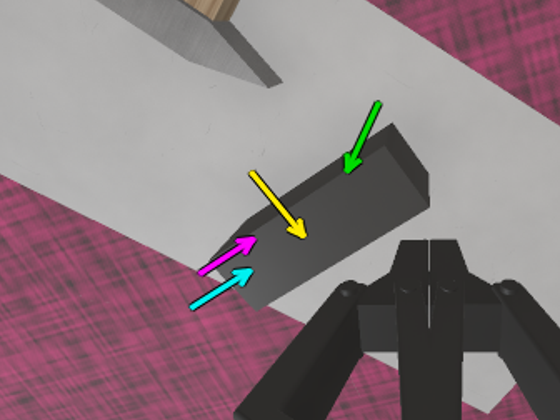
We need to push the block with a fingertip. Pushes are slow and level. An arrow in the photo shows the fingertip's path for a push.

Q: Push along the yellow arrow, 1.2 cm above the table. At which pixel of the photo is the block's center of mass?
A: (326, 214)

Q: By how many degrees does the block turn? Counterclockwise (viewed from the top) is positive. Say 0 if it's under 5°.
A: 38
